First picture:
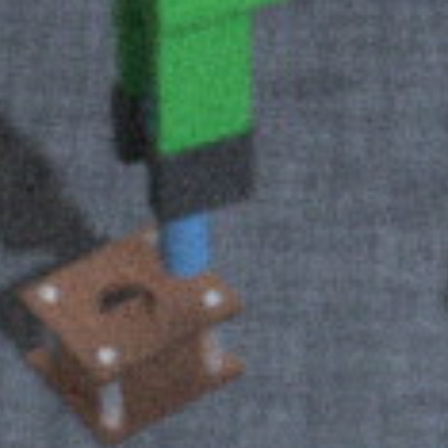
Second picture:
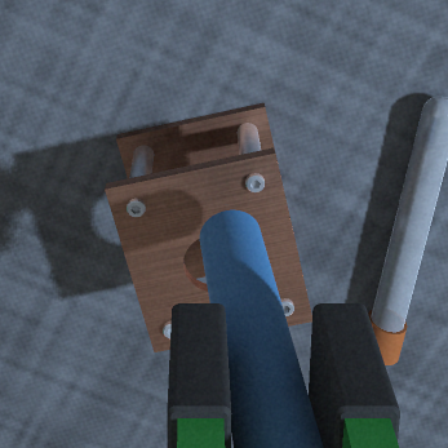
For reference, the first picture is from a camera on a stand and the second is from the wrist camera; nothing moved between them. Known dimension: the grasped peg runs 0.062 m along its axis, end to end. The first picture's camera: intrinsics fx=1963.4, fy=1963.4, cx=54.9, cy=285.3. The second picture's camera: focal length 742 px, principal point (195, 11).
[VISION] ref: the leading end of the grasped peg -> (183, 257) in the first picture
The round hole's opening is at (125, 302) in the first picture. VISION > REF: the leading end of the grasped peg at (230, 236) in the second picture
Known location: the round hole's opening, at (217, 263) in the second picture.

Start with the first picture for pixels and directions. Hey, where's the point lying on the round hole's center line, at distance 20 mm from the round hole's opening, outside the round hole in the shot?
(123, 246)
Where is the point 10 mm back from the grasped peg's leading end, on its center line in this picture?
(181, 232)
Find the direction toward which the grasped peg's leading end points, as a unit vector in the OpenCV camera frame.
[0.09, 0.60, 0.79]
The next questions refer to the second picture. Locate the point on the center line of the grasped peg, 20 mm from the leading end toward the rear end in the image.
(246, 309)
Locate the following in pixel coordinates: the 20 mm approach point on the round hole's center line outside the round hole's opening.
(220, 327)
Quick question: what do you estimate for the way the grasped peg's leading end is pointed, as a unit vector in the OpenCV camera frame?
[-0.10, -0.35, 0.93]
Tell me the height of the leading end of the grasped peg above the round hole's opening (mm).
11.8
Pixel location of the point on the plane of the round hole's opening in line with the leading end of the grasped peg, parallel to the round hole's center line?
(227, 204)
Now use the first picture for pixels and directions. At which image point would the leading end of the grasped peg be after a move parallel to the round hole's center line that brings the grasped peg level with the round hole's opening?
(184, 291)
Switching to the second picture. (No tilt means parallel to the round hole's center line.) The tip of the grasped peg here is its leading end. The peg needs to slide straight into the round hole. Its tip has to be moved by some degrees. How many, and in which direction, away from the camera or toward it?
4 degrees, away from the camera.
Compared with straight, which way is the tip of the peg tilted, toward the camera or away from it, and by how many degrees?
Toward the camera, 4°
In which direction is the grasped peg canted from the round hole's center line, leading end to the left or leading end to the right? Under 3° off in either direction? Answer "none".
Left
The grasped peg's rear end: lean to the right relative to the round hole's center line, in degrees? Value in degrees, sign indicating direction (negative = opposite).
5
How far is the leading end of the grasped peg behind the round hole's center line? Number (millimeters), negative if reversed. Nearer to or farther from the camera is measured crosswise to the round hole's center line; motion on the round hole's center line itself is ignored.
-14.6
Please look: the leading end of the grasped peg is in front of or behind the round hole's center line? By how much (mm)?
14.6 mm in front
